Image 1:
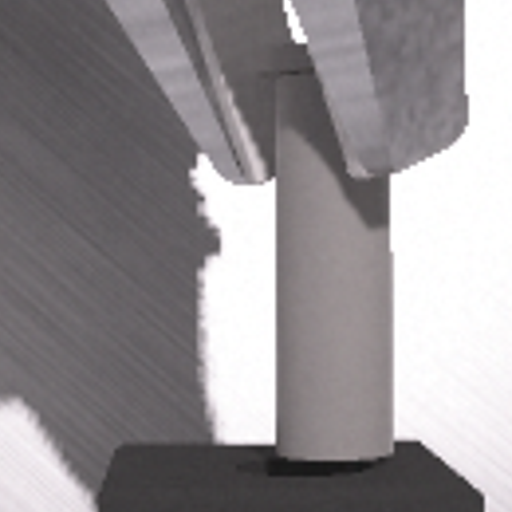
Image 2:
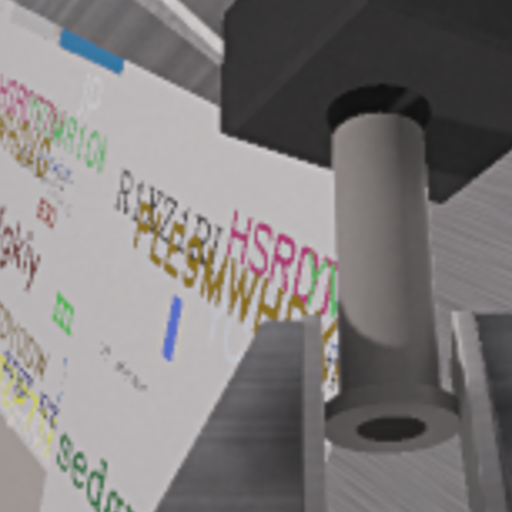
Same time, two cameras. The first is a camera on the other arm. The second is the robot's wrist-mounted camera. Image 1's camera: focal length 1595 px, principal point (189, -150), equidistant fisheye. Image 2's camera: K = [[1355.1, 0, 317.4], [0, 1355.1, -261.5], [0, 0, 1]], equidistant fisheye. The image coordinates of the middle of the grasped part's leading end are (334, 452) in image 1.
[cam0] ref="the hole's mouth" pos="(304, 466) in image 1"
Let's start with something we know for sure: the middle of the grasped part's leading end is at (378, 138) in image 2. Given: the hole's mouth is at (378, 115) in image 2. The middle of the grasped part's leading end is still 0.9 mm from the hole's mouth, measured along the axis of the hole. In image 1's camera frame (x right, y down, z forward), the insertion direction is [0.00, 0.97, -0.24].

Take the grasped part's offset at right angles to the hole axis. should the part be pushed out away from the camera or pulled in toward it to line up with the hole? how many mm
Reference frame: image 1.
pulled in toward the camera, 2 mm
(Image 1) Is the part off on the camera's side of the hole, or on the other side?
the other side
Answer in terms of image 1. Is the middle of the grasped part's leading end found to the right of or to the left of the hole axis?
right
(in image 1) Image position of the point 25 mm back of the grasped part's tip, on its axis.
(333, 154)
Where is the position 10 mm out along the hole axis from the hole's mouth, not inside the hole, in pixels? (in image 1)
(303, 346)
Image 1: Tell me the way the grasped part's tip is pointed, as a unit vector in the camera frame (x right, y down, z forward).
[0.00, 0.97, -0.24]
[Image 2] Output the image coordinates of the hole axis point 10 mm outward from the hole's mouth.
(383, 194)
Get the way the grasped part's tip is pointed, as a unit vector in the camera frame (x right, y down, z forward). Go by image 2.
[-0.01, -0.63, 0.78]
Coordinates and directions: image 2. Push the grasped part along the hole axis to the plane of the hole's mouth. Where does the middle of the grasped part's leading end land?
(378, 131)
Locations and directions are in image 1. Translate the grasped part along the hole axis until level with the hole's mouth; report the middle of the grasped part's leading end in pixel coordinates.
(334, 463)
